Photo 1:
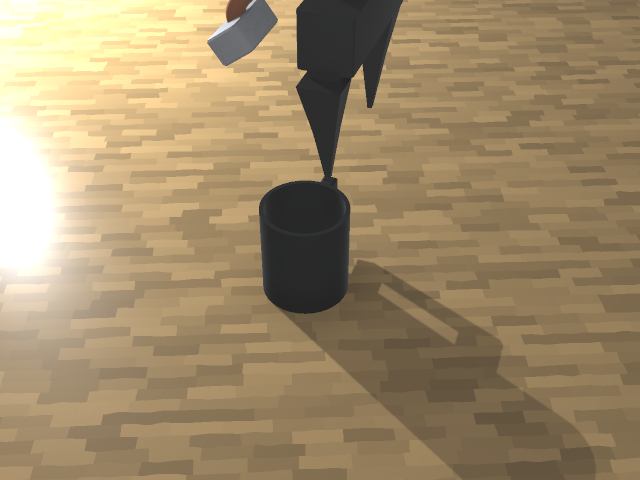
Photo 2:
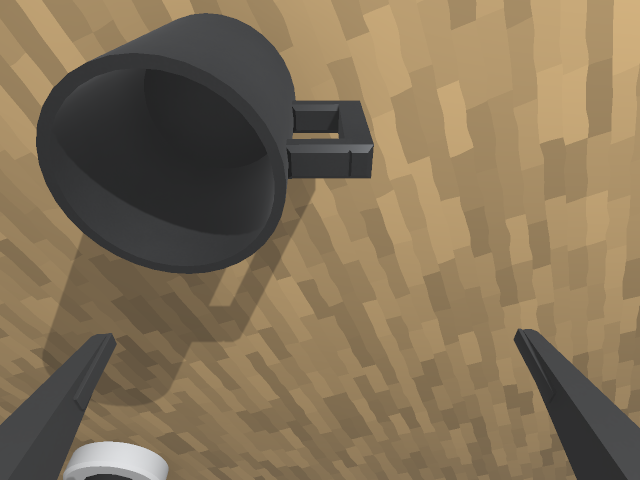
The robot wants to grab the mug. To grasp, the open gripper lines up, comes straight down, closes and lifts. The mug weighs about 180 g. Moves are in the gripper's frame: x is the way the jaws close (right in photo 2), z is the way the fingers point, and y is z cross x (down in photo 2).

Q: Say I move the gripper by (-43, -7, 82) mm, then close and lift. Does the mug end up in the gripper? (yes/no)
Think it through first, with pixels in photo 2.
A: Open fingertips: (85, 168) and (331, 166)
Their height above the table: 38 mm
Way in: clear.
The fingers overlap it by 42 mm from their tips.
Width at the pads: 66 mm
Once gripped, the pads press on it about 10° from head-on.
Weight: about 180 g
Center of mass: (217, 127), 17 mm horizontally from the middle of where it's gripped
The pads can hold that.
Answer: yes

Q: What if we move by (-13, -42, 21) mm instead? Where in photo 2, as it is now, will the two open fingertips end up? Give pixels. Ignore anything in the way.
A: (37, 143) and (475, 141)

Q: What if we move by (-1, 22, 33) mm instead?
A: (168, 305) and (455, 303)

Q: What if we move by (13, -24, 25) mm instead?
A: (173, 202) and (548, 199)
